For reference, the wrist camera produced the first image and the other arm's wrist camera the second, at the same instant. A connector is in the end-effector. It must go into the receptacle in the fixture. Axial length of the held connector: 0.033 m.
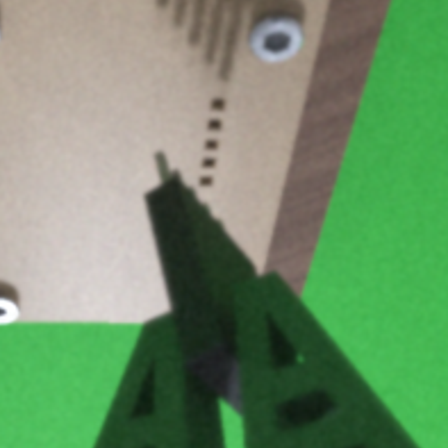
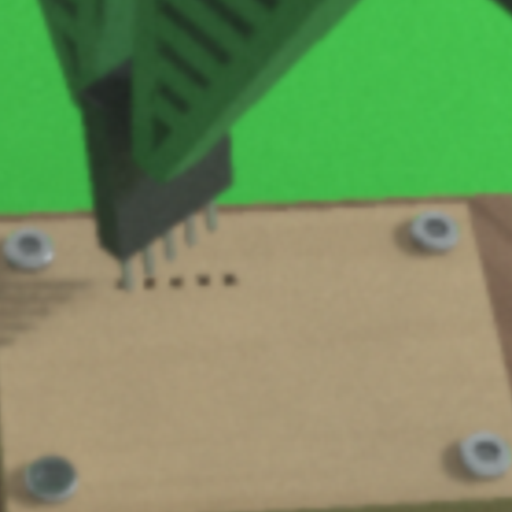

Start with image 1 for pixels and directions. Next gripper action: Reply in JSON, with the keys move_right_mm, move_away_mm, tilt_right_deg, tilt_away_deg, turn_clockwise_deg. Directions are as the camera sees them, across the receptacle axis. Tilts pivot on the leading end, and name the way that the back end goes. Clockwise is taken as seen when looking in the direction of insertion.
{"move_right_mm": 3.3, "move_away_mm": 2.5, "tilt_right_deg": -8, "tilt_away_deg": 7, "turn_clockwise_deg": 36}
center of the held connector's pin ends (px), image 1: (189, 189)
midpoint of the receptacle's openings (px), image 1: (211, 144)
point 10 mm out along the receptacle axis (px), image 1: (217, 201)
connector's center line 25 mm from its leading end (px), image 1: (233, 341)
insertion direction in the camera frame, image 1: [-0.04, -0.78, 0.62]
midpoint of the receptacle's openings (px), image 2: (175, 281)
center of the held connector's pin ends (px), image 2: (170, 258)
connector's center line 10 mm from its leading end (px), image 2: (165, 201)
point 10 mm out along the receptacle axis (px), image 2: (182, 233)
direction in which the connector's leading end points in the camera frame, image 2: [0.09, 0.63, 0.77]
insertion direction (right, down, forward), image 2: [-0.06, 0.55, 0.83]
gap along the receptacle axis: 9.8 mm
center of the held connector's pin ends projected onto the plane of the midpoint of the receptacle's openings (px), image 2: (164, 305)
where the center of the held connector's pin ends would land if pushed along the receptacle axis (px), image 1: (184, 133)

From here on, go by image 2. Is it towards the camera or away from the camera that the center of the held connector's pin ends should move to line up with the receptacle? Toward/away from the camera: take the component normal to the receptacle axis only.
away

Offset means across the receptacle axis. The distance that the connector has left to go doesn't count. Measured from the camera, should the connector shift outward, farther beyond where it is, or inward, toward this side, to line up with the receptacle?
Outward
